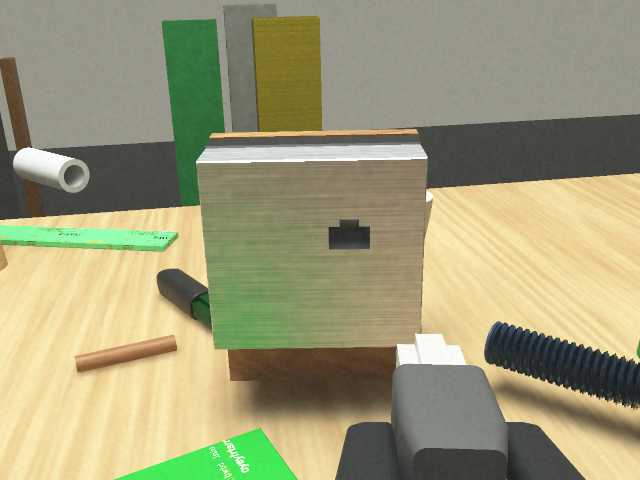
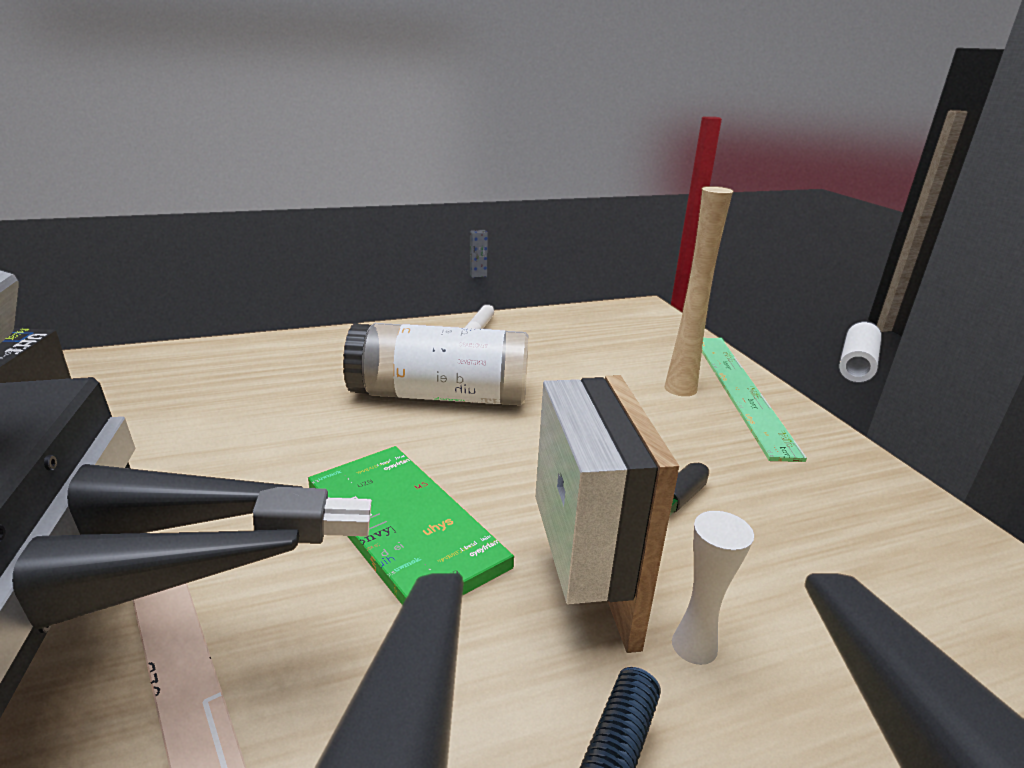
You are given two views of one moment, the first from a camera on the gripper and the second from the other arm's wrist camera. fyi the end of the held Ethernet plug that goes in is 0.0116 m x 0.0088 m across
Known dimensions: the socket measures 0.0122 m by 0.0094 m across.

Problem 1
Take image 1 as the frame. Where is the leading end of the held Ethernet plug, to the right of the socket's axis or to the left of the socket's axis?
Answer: right
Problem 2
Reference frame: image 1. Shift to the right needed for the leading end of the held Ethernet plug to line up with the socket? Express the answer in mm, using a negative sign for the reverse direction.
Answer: -12.8
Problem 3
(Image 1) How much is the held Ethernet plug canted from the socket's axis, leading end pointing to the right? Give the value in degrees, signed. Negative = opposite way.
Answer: +1
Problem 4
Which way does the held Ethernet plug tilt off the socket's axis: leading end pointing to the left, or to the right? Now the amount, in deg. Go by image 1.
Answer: right, 1 degree
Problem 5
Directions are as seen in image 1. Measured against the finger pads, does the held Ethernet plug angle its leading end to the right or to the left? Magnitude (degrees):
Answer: right, 3 degrees
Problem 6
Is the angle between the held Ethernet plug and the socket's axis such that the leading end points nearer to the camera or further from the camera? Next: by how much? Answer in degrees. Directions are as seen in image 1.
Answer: further, 6 degrees
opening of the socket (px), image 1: x=349, y=238
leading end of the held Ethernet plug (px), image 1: x=427, y=360
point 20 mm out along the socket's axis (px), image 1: x=351, y=265
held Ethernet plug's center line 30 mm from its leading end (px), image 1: x=450, y=454
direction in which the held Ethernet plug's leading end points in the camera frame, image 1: [0.05, -0.27, 0.96]
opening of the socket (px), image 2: x=561, y=489
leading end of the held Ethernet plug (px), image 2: x=369, y=517
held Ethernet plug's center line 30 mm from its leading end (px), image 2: x=279, y=514
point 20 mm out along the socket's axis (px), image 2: x=509, y=492
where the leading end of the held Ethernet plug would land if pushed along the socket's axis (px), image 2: x=569, y=504
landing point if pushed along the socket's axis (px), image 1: x=392, y=228
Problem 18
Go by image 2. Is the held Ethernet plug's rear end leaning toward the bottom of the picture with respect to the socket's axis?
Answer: no
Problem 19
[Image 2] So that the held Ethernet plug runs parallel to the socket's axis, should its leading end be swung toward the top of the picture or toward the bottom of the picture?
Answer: up
